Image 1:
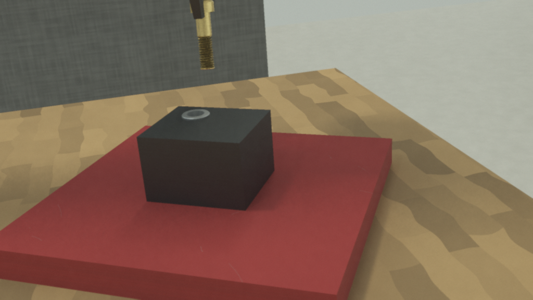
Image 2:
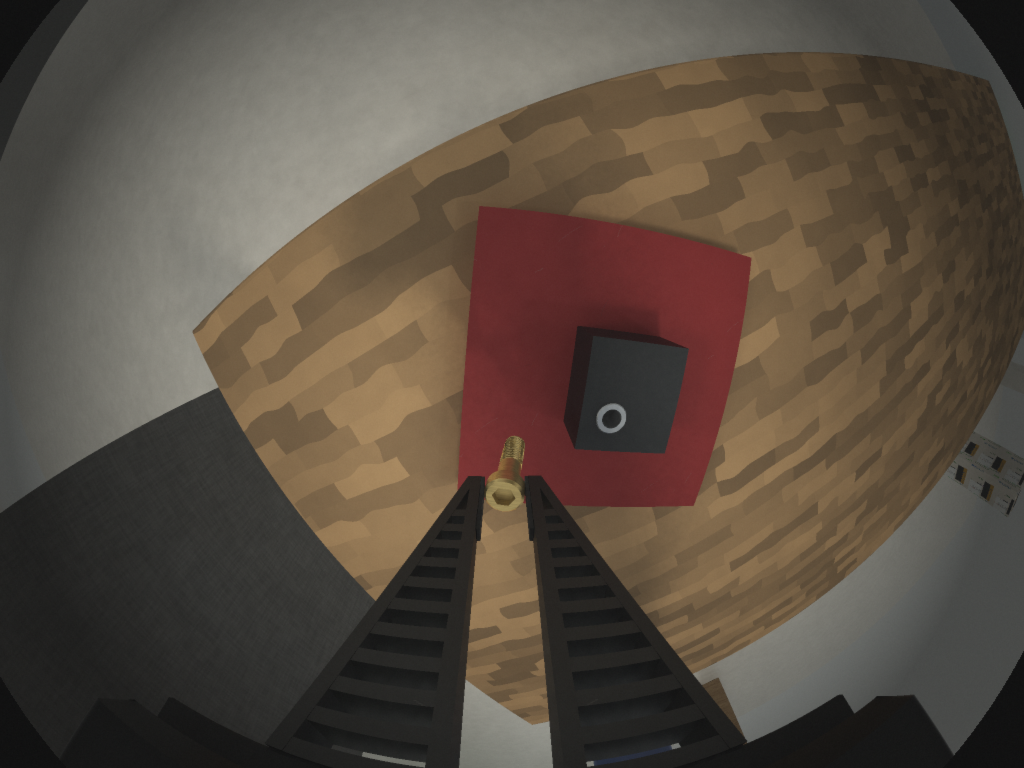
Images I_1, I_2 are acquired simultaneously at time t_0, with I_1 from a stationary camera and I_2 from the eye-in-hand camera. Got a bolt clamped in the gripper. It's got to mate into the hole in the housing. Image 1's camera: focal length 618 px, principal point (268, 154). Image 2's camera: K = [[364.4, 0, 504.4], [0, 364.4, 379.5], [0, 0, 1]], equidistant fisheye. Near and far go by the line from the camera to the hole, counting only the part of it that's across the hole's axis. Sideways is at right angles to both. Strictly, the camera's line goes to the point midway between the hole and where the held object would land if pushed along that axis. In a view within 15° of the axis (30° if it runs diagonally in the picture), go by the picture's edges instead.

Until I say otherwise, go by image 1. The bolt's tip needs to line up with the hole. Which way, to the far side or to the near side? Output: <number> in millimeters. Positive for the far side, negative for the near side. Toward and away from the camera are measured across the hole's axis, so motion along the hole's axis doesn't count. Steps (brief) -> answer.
Image 1: tip at (207, 68), hole at (195, 113)
Image 2: tip at (515, 444), hole at (611, 419)
Let g be the gap along the axis, d the offset away from image 1's camera, and s the offset to the right in image 1
s ≈ 8.5 mm
In image 1 it looks 23.2 mm out along the axis: 0.95 g + 0.31 d = 23.2
In image 2 it looks -35.3 mm across the axis (right is positive): -0.94 d + 0.34 s = -35.3
Solving: g = 11.2 mm, d = 40.6 mm
Final answer: -40.6
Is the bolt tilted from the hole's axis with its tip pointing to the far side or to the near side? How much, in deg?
near side, 7°
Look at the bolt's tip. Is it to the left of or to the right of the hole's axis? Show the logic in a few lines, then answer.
Tip at (207, 68), hole at (195, 113)
Gap along the axis ≈ 11.1 mm
Pushed straight in, it lands at (209, 88)
Its miss has a component of 16.6 px right
Scale that way ≈ 1.96 px/mm
Offset = 16.6 / 1.96 = 8.5 mm
Final answer: right
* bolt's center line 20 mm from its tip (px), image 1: (204, 30)
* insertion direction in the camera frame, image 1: [0.06, 0.92, 0.39]
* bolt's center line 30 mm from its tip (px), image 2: (505, 487)
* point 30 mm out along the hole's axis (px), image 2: (634, 450)
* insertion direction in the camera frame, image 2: [0.00, -0.27, 0.96]
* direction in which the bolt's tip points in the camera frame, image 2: [0.12, -0.29, 0.95]
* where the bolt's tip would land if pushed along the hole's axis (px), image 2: (514, 432)
